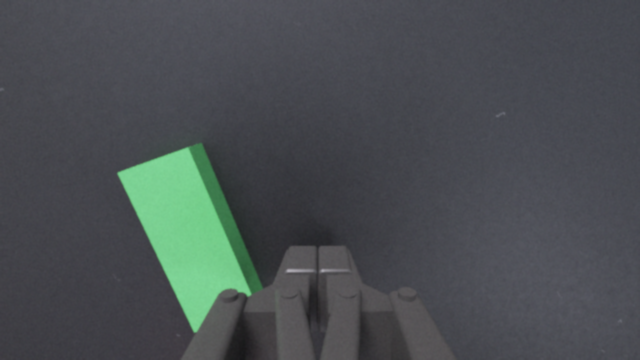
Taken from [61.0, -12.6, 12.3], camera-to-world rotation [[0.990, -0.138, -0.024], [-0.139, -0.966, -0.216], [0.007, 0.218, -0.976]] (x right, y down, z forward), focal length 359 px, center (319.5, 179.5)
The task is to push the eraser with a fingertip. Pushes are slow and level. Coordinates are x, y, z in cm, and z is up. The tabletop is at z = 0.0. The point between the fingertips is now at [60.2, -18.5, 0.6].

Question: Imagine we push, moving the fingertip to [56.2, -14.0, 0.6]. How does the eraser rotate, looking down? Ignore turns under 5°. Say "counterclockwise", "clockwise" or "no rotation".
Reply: counterclockwise

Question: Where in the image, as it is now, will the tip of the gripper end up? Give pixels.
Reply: [179, 165]

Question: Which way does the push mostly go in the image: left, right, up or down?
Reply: left
